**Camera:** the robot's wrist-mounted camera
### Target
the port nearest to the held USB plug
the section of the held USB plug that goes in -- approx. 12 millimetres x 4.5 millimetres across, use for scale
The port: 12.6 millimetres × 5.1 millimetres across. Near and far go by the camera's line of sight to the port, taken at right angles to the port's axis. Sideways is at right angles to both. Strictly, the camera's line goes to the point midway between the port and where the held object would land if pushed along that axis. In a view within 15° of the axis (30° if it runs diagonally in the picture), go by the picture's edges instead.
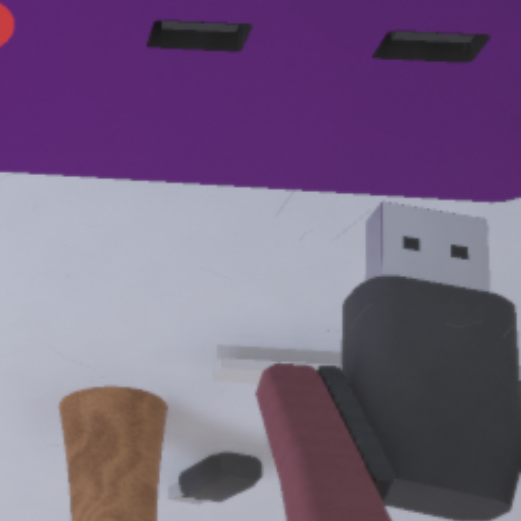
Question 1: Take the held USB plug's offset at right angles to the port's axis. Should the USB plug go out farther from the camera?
No
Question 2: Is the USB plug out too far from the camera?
Yes
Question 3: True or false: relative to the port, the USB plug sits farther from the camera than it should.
True
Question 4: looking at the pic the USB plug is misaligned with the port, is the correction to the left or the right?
to the right
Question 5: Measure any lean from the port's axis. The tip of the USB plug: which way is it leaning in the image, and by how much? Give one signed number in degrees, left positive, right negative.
-7°
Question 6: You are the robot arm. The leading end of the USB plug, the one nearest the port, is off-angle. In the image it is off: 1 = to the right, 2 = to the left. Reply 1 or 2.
1
